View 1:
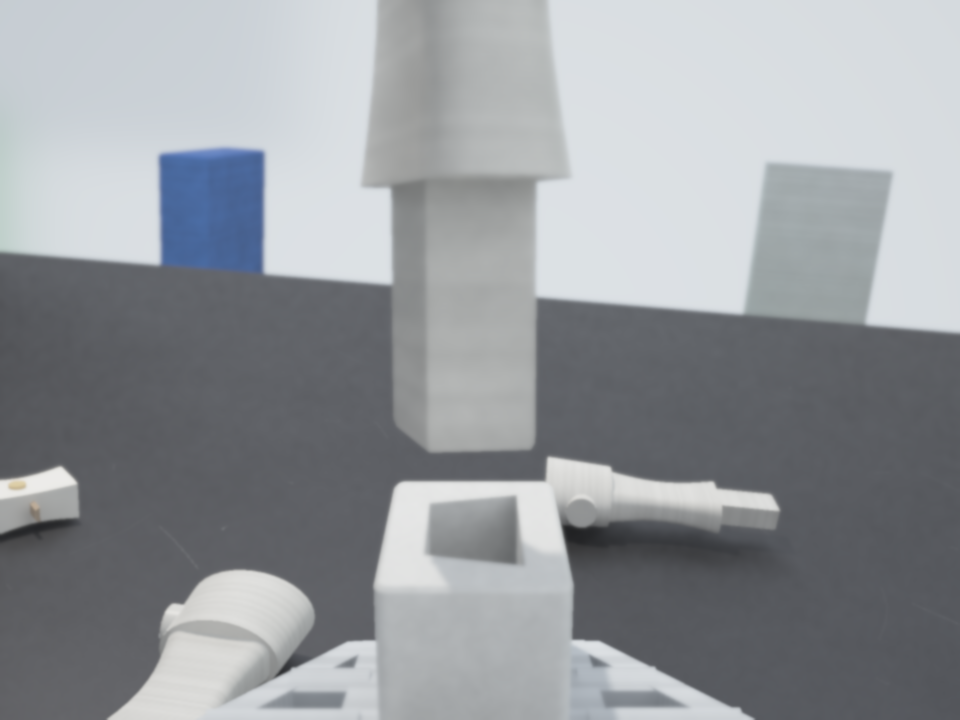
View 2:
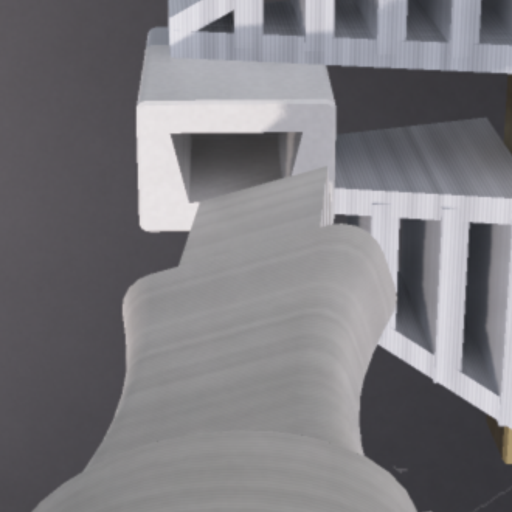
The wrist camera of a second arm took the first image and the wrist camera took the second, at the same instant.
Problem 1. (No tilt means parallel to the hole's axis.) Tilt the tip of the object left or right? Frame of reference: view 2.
Left
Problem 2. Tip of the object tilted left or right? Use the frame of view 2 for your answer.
Right
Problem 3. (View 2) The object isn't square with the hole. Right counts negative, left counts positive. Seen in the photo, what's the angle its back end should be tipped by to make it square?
-7°
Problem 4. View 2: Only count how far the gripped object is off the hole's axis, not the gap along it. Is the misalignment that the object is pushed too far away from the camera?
Yes
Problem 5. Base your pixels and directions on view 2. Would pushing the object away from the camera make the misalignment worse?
Yes
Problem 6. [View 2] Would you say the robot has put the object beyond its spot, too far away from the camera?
Yes
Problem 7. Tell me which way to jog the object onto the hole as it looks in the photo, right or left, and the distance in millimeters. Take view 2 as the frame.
Left, 4.0 millimeters
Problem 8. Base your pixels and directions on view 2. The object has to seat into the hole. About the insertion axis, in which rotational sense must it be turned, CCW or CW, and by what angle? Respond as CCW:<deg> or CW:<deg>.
CW:19
